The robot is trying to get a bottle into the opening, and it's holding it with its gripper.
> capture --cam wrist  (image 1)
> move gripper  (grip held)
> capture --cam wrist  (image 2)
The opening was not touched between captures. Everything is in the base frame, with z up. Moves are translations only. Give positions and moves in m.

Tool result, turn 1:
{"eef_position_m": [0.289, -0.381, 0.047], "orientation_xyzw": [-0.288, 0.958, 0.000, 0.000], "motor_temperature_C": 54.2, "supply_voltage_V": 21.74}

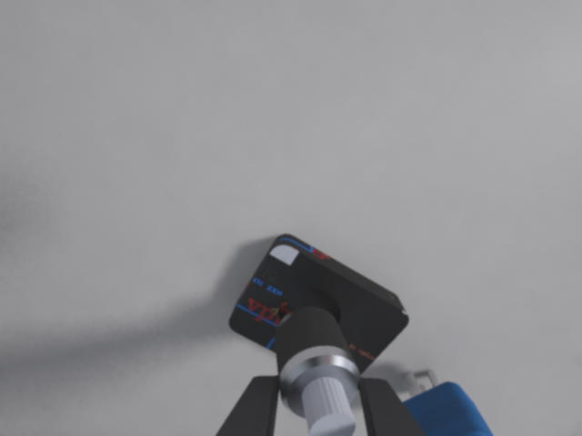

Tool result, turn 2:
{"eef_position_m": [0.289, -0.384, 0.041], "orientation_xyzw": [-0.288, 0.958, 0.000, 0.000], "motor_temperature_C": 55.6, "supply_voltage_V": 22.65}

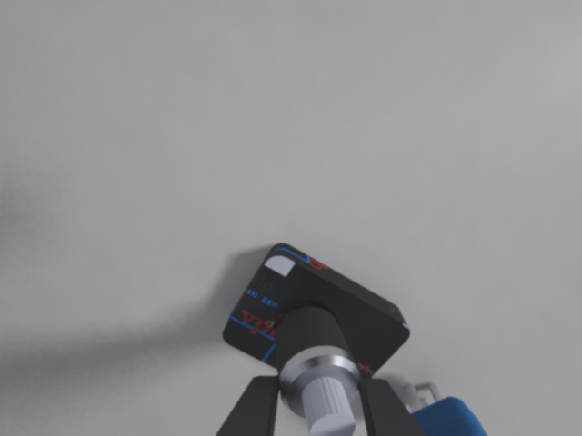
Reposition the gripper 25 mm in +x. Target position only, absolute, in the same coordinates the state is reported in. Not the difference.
[0.314, -0.384, 0.041]

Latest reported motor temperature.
55.6 C
